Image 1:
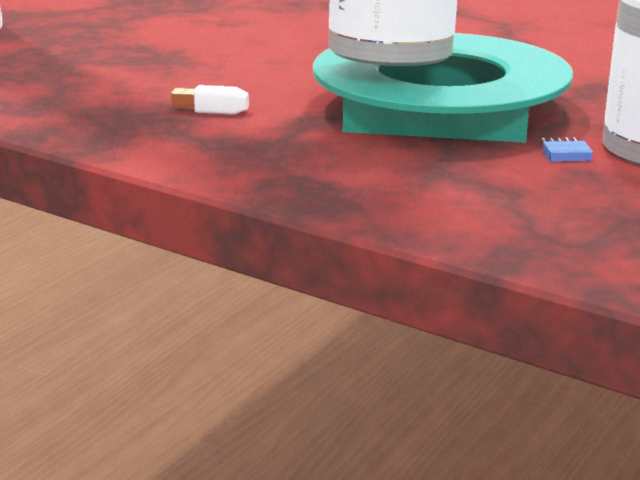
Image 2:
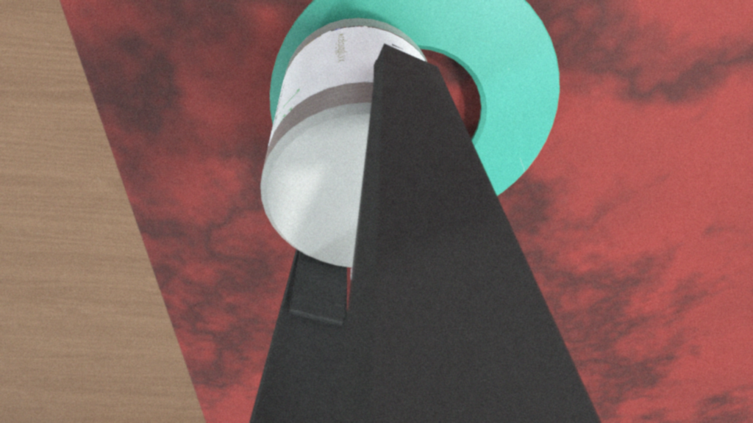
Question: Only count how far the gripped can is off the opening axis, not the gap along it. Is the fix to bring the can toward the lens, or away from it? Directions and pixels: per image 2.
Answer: Away from the lens, 18.6 mm.
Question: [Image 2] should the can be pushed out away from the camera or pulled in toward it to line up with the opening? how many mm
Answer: pushed out away from the camera, 18.6 mm
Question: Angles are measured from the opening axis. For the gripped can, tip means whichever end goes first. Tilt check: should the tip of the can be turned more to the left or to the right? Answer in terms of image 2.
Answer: right
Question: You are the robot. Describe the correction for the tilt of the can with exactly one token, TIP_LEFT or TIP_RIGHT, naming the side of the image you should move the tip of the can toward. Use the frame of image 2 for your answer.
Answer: TIP_RIGHT
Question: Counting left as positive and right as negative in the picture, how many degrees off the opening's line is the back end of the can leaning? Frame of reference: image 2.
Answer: -3.5°
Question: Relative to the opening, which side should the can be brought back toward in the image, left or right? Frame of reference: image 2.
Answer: Right
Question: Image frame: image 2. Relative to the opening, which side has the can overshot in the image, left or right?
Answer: Left
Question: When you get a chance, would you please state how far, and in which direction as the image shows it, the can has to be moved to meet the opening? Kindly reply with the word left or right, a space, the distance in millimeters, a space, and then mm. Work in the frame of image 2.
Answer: right 21.7 mm
